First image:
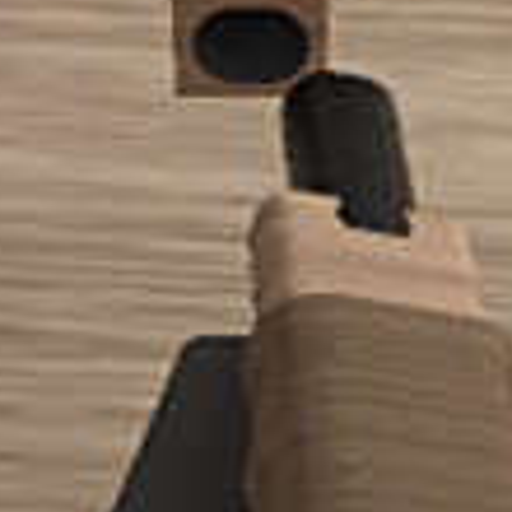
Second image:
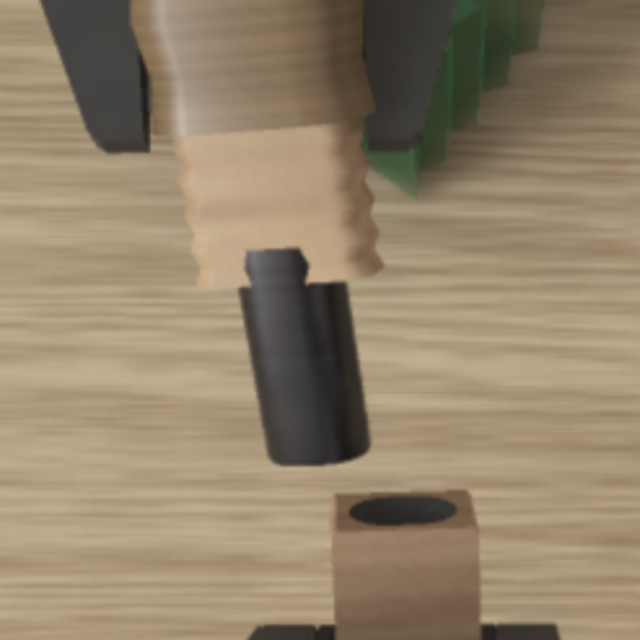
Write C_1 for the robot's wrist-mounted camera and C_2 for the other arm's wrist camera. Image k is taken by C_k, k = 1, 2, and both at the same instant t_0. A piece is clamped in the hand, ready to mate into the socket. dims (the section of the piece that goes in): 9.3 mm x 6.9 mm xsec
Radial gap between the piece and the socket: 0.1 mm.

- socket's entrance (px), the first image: [251, 45]
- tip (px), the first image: [338, 108]
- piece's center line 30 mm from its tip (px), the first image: [382, 386]
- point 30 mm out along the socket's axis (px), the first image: [224, 299]
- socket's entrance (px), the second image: [403, 510]
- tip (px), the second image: [320, 453]
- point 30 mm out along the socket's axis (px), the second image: [393, 165]
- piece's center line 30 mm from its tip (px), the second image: [262, 105]
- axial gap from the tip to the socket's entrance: 5 mm
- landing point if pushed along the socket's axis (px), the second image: [322, 502]
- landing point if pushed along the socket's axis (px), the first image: [339, 75]

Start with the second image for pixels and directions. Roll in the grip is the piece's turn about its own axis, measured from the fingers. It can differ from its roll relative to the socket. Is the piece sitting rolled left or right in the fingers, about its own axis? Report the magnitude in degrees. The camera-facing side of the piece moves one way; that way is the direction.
left, 17°

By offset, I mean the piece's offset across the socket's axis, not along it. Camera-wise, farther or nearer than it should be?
Farther

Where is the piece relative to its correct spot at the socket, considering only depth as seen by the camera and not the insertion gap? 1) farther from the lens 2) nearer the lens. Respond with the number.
1

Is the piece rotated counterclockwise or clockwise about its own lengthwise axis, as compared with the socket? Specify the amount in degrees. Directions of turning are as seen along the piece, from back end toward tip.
clockwise, 17°

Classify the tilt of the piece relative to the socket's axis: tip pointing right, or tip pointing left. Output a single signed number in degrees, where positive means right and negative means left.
6

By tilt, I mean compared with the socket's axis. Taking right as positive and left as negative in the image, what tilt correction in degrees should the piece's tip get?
-6°

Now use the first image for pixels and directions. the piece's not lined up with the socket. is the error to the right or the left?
to the right

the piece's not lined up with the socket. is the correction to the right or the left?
to the left

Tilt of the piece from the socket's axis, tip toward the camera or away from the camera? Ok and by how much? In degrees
0°
